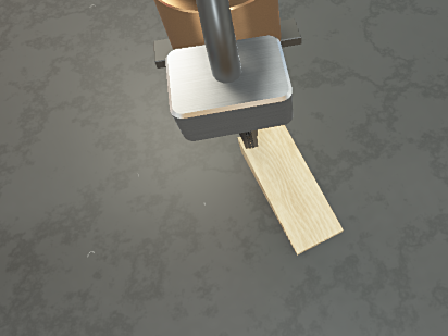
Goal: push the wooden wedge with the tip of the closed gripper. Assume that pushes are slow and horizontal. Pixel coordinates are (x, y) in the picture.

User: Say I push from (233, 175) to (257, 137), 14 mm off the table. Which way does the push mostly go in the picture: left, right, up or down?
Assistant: up

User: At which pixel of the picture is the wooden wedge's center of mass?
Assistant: (281, 172)

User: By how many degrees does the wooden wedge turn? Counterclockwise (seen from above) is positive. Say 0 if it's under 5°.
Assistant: -21
